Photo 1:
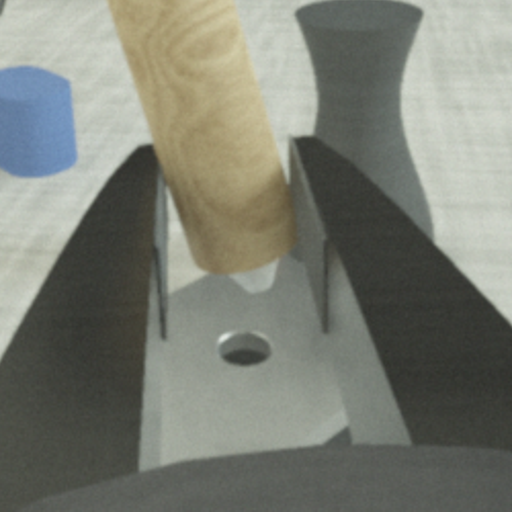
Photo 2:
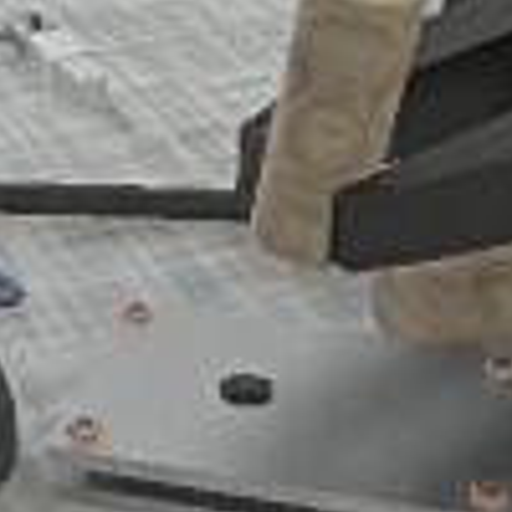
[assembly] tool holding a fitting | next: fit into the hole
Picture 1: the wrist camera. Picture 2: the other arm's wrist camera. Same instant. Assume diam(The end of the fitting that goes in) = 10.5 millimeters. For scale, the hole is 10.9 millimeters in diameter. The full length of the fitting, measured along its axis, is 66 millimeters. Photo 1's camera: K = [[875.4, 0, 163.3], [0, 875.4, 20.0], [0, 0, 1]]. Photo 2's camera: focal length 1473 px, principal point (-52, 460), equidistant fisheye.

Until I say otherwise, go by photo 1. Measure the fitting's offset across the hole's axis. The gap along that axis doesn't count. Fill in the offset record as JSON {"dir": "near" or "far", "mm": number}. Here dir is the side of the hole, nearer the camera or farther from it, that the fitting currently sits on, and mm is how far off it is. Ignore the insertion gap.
{"dir": "near", "mm": 13}
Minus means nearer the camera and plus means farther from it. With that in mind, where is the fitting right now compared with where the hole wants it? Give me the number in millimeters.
-13 mm
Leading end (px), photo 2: (295, 264)
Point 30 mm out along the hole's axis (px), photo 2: (253, 256)
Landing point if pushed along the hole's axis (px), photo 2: (289, 361)
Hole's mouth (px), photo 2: (247, 389)
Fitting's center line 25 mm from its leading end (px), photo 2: (321, 162)
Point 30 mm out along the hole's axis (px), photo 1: (238, 212)
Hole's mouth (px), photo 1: (244, 348)
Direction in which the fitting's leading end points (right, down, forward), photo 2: [-0.02, 0.62, 0.78]
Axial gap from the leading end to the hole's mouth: 22 mm
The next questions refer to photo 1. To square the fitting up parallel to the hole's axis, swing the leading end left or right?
Left
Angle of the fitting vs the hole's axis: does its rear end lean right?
No
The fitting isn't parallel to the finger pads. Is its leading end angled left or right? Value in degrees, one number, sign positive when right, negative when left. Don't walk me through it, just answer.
14
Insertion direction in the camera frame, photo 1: [0.06, 0.96, 0.26]
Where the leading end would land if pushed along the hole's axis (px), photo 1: (263, 389)
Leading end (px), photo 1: (259, 283)
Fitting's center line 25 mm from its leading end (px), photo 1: (220, 160)
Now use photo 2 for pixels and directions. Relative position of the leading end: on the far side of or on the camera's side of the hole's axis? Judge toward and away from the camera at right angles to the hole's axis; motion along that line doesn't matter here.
Far side
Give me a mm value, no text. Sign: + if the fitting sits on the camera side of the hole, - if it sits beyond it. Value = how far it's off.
-10
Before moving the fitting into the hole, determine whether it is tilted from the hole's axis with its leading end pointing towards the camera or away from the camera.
Away
